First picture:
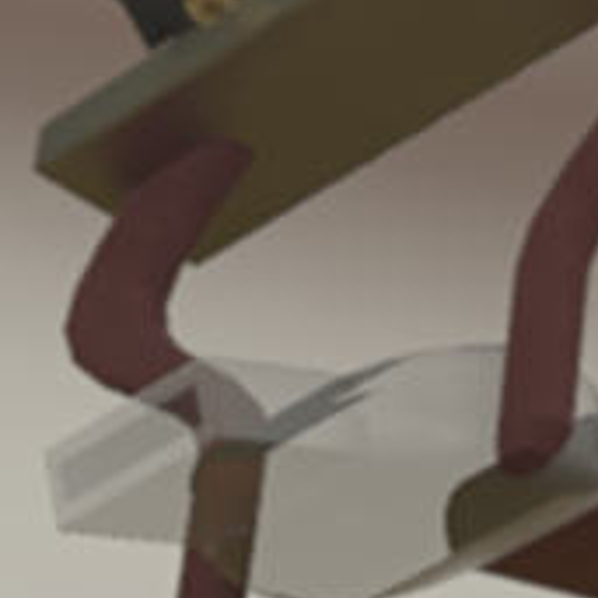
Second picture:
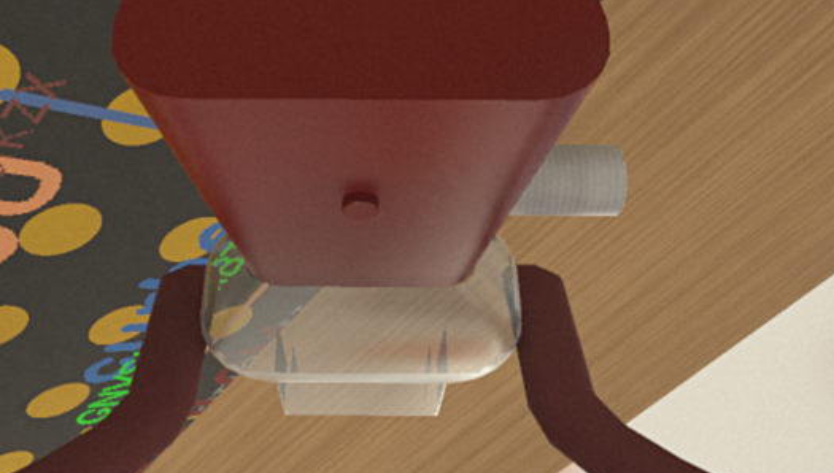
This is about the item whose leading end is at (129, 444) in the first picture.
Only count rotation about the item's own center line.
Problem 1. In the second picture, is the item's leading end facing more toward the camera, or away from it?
Away
